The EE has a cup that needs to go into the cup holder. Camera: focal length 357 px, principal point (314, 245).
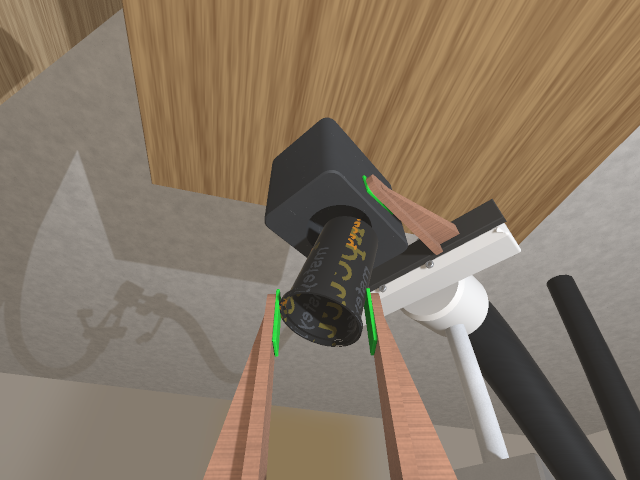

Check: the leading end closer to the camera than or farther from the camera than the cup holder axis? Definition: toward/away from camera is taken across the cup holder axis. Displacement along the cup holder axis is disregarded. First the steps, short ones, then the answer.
Leading end at (349, 239), cup holder at (338, 231)
Gap along the axis ≈ 4.6 mm
Pushed straight in, it lands at (349, 232)
Its miss has a component of 2.4 px farther from the camera
Scale that way ≈ 1.53 px/mm
Offset = 2.4 / 1.53 = 1.6 mm
So: farther
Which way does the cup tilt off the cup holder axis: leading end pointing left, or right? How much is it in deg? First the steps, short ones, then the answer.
Leading end at (349, 239)
30 mm back along its center line: (332, 285)
If it were straight, that would be at (355, 287)
The difference has a component of 22.8 px left
At about 2.39 px/mm, that's 22.8 / 2.39 = 9.5 mm
Its rear end leans asin(9.5 / 30) = 18° that way, so its leading end points right
So: 18 degrees right
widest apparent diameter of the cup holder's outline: 66 px
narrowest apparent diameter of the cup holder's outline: 49 px
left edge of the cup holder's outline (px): (306, 235)
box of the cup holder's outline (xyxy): [305, 205, 371, 254]
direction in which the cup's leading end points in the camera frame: [0.31, -0.66, 0.69]
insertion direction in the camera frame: [-0.01, -0.69, 0.72]
